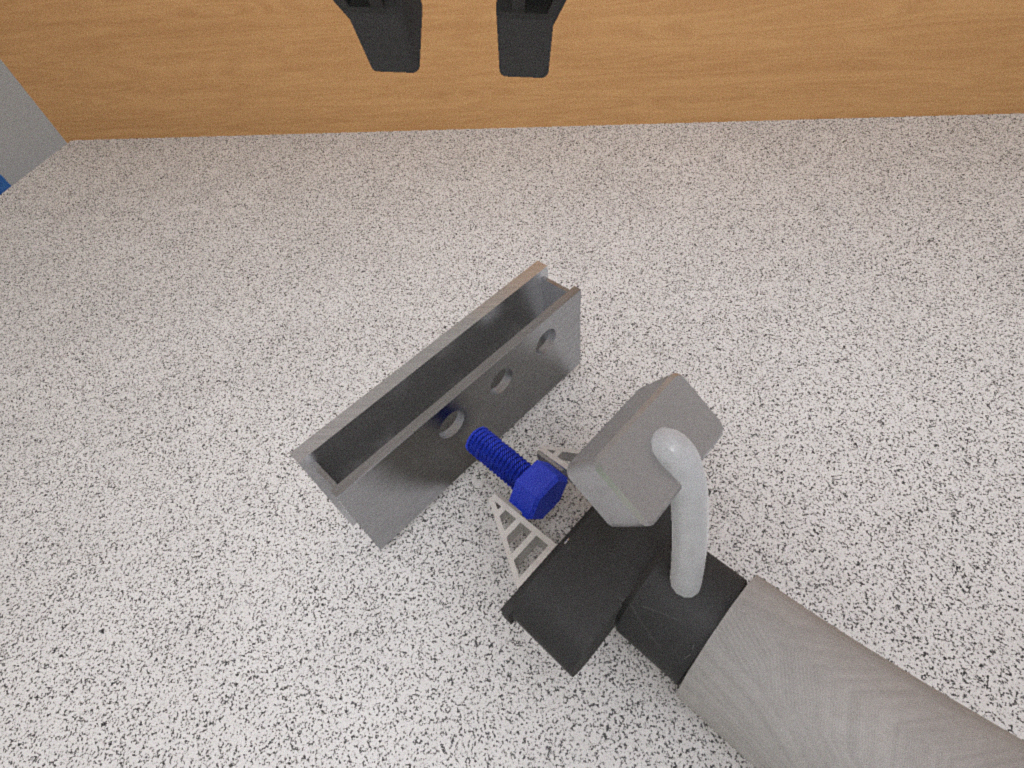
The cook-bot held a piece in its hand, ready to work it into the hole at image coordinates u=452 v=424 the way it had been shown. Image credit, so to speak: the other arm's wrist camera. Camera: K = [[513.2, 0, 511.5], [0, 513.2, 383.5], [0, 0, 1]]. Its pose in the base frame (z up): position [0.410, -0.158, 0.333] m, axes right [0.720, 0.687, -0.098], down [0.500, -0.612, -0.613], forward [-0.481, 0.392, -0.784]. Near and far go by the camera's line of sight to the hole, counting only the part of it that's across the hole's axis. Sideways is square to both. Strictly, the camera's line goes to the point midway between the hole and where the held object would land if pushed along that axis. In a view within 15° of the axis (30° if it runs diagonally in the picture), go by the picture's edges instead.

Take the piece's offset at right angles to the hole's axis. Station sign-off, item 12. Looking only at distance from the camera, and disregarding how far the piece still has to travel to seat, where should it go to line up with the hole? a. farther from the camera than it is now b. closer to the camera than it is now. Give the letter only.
b
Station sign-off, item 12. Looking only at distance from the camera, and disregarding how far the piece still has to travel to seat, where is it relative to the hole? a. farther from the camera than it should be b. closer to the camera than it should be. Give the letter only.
a
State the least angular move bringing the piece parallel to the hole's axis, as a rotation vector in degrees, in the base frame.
[0, 0, 1]
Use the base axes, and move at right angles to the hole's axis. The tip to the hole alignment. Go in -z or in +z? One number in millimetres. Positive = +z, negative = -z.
17.5
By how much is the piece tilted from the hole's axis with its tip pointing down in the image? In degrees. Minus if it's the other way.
-1
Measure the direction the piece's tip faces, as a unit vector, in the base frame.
[-1.00, 0.02, 0.00]
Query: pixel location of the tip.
(476, 438)
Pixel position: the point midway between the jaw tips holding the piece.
(517, 474)
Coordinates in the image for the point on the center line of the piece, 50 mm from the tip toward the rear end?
(531, 484)
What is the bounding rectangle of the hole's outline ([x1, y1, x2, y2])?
[439, 410, 464, 438]
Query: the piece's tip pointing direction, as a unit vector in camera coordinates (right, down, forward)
[-0.71, -0.51, 0.49]
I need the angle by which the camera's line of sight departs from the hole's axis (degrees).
59 degrees
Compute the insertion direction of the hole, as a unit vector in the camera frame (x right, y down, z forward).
[-0.72, -0.50, 0.48]
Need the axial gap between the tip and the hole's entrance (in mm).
9.3 mm
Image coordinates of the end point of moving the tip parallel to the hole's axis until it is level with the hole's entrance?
(466, 430)
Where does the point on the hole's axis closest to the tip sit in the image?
(461, 432)
